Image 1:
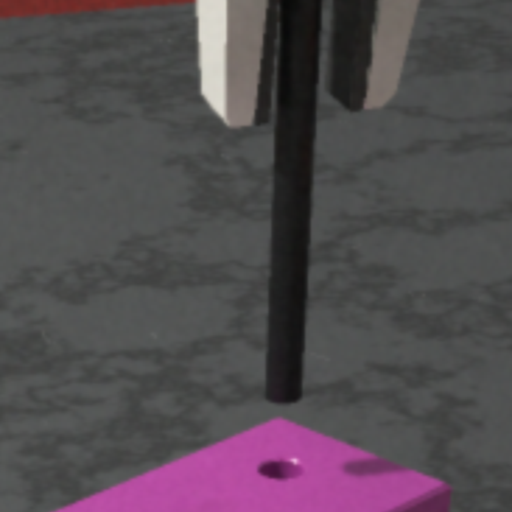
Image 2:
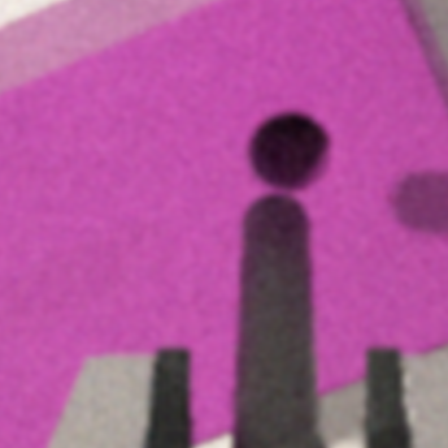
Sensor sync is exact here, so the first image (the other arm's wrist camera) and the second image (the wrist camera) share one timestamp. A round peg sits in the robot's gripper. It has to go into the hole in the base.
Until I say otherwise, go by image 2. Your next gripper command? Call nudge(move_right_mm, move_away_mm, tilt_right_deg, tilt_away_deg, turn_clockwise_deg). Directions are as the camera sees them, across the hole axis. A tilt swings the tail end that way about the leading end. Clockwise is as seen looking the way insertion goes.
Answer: nudge(1.1, -2.0, 0, 0, 0)
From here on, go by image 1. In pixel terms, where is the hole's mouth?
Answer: (281, 468)
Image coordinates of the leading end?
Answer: (283, 396)
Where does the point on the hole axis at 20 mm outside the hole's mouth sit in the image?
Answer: (288, 307)
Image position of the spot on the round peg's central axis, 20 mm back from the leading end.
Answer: (291, 223)
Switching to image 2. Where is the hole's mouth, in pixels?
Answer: (291, 153)
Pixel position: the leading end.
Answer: (276, 225)
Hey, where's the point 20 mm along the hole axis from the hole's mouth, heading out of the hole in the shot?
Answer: (293, 240)
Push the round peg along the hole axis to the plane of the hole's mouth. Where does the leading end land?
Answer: (276, 181)
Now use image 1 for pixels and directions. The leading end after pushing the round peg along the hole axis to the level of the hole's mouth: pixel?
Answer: (279, 476)
